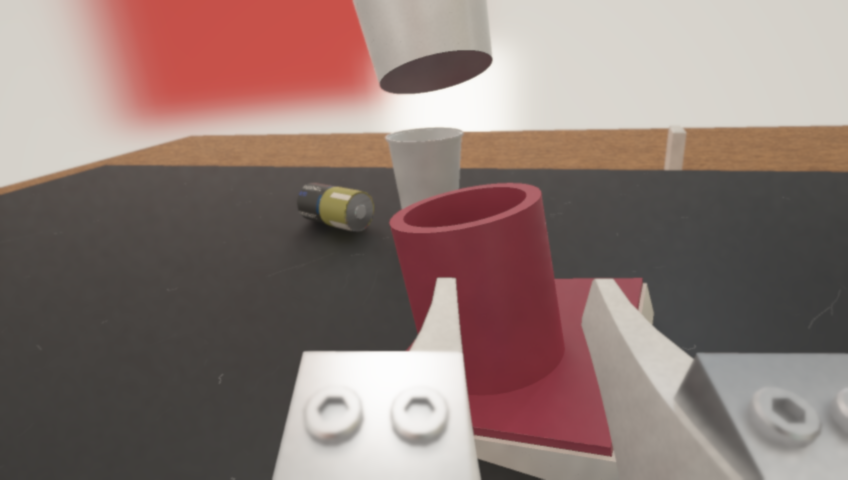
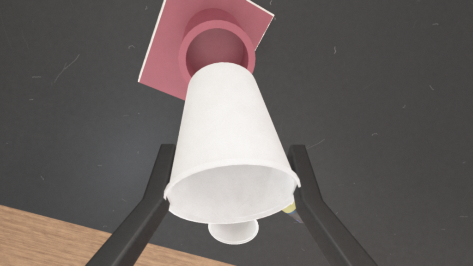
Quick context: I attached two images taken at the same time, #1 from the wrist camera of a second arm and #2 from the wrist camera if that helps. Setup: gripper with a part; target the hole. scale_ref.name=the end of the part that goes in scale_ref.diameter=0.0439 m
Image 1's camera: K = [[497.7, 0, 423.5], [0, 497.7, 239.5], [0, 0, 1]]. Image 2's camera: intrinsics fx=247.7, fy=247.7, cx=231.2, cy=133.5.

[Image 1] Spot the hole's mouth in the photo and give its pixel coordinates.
(463, 205)
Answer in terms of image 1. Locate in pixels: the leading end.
(435, 74)
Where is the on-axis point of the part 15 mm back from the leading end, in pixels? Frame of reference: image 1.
(428, 35)
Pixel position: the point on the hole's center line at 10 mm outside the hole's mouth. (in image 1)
(458, 181)
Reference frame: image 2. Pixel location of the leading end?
(222, 91)
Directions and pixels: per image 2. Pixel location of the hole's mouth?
(217, 61)
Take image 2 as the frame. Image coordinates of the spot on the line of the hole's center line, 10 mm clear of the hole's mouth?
(218, 65)
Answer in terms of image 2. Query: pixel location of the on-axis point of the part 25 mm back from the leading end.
(225, 120)
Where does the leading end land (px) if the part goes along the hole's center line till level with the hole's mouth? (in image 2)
(217, 65)
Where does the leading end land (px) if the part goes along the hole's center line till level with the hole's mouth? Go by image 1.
(462, 203)
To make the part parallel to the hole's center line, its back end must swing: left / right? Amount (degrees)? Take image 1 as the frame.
0 deg
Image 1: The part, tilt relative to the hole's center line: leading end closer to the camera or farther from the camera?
closer
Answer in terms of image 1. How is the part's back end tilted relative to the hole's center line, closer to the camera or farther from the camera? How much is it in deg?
17 deg farther
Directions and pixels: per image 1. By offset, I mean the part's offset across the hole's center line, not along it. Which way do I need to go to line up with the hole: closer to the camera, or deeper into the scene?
Closer to the camera.
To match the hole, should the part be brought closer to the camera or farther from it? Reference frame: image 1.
Closer
